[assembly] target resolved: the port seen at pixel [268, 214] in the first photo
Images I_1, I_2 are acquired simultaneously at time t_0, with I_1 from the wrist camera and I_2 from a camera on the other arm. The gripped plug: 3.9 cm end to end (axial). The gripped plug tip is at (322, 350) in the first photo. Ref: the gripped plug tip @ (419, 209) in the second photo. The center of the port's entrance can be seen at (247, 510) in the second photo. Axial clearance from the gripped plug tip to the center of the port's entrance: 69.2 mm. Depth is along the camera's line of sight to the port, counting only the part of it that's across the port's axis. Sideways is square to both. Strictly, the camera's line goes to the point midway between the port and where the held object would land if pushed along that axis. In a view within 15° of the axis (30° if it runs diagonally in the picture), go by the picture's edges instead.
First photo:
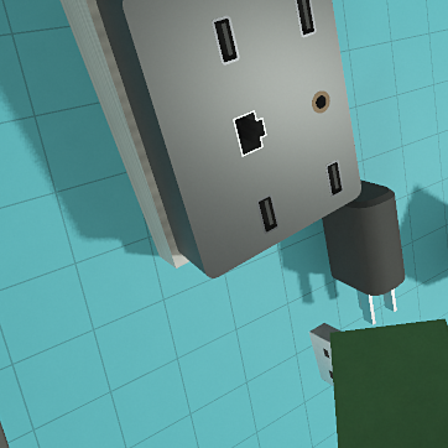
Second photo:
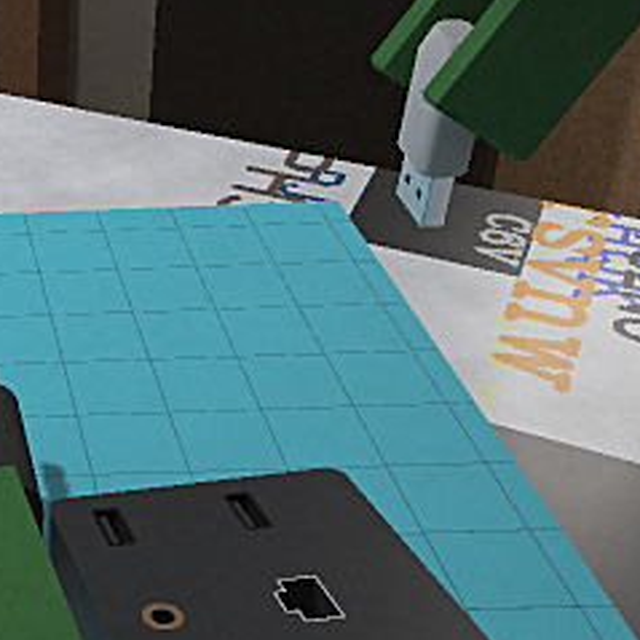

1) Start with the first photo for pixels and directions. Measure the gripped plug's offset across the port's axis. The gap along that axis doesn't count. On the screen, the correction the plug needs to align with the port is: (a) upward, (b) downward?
(a) upward
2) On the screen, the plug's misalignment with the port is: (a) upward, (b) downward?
(b) downward
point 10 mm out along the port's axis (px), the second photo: (249, 470)
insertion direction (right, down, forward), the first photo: [-0.65, -0.24, 0.72]
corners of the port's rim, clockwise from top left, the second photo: (225, 496), (246, 493), (270, 525), (248, 528)
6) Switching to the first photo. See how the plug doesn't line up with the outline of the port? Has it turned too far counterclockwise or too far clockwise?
clockwise
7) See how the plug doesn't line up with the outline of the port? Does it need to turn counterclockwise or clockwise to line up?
counterclockwise
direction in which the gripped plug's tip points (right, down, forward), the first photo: [-0.60, -0.04, 0.80]
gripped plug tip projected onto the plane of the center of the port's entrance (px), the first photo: (184, 240)
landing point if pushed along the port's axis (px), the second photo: (393, 510)
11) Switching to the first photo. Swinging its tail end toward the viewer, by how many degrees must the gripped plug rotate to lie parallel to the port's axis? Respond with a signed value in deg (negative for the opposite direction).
-10.8
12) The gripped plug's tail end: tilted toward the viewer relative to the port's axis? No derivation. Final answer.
yes
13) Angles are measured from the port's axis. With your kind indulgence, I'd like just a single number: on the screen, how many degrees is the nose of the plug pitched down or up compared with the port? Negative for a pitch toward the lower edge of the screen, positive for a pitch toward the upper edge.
-6.6°
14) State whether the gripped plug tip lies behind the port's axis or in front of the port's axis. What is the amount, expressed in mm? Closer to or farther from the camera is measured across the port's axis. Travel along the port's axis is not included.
in front, 21.3 mm
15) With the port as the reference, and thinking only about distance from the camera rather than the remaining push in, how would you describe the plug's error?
Closer to the camera than the target
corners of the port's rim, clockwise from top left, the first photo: (258, 201), (270, 195), (277, 226), (265, 232)
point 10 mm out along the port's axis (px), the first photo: (284, 224)
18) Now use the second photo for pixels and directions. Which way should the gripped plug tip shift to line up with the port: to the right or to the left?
left
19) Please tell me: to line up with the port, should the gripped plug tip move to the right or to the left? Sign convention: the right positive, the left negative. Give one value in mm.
-29.1
